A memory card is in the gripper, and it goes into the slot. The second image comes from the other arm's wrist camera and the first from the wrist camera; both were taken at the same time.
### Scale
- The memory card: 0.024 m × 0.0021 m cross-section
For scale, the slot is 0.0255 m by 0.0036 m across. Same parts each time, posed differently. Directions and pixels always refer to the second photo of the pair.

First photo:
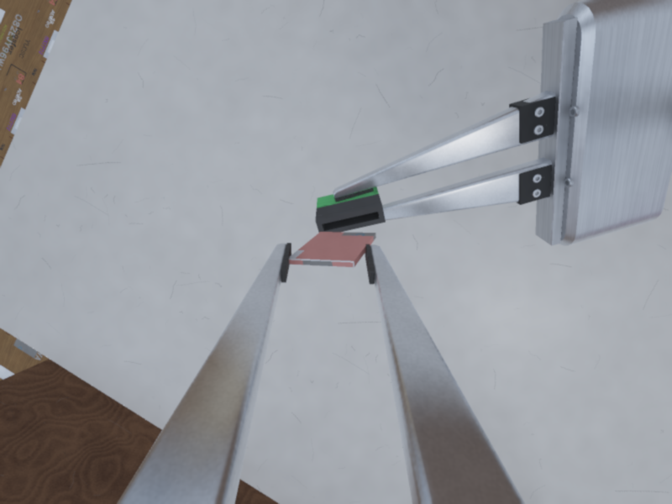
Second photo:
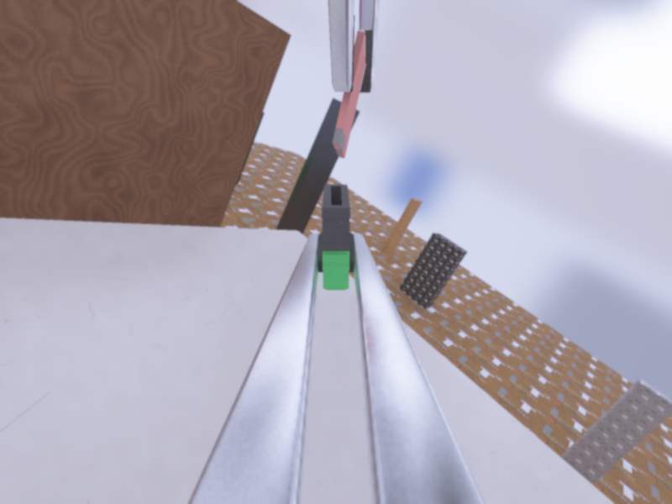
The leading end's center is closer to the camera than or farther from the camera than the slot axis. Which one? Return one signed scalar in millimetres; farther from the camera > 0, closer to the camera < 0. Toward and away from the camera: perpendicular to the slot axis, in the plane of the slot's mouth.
2
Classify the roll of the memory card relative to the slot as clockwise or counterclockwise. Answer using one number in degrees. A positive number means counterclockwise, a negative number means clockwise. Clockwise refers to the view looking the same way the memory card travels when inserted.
-7
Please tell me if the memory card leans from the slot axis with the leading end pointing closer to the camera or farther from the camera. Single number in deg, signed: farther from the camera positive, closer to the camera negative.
-17
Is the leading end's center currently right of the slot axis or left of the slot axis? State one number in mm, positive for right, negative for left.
1
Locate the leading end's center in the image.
(339, 151)

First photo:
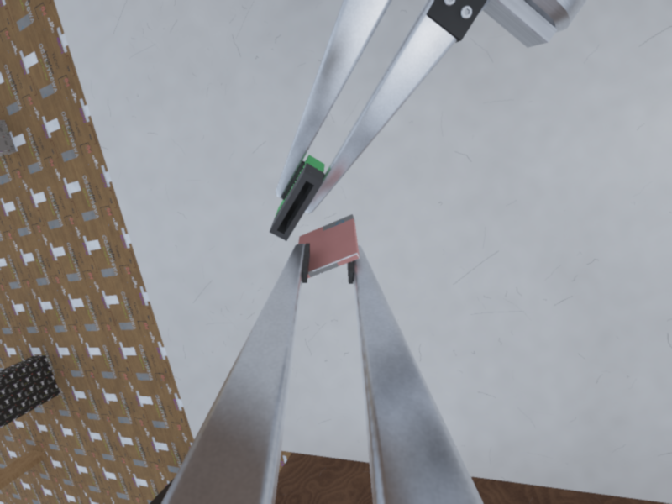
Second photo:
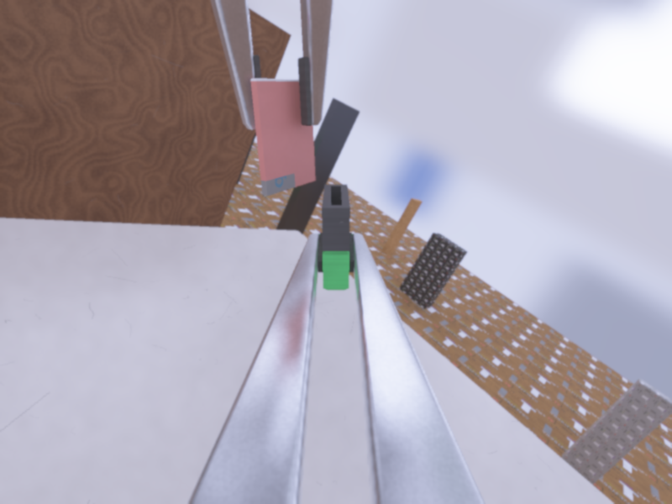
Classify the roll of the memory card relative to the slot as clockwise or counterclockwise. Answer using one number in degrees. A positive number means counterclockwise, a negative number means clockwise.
-34
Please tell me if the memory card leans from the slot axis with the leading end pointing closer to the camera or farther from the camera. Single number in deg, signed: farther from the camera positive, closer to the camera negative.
0
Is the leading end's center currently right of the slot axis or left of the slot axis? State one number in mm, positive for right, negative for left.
-15
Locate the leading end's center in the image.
(290, 187)
